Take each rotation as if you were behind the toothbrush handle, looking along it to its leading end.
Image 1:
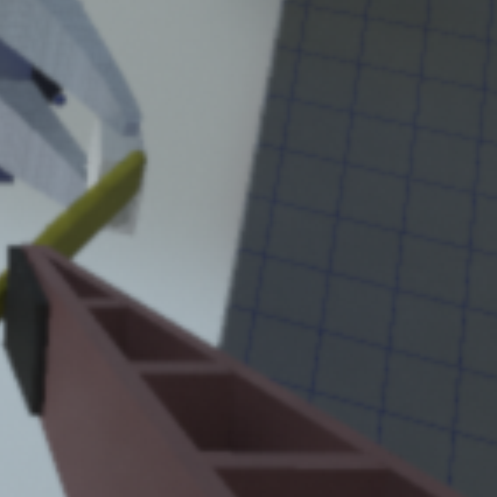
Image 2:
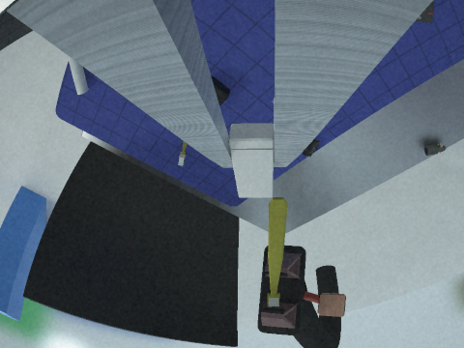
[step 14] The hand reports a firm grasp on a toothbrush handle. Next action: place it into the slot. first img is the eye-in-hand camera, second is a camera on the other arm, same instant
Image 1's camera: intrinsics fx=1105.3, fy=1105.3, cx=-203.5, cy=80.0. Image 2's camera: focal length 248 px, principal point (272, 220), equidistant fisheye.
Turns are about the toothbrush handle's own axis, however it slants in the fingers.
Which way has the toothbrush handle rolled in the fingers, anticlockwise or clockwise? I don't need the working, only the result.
clockwise

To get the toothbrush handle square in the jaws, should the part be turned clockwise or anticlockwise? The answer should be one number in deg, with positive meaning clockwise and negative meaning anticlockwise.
-8
